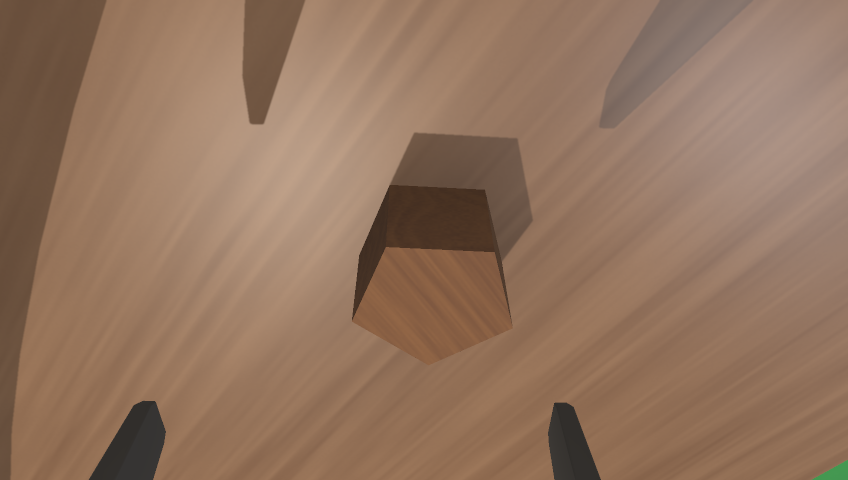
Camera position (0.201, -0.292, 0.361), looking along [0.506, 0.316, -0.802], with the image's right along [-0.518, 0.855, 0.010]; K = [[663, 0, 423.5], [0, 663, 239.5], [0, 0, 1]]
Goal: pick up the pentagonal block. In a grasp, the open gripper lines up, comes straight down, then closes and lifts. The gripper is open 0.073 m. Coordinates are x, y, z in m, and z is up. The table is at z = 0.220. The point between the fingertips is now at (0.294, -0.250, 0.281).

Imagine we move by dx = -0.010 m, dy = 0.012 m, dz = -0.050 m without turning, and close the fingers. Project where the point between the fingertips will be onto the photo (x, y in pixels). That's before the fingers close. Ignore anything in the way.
(433, 245)

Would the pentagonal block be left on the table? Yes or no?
No

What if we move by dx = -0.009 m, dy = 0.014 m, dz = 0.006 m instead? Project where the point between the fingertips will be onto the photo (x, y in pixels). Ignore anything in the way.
(449, 441)

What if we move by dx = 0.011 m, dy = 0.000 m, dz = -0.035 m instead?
(344, 326)
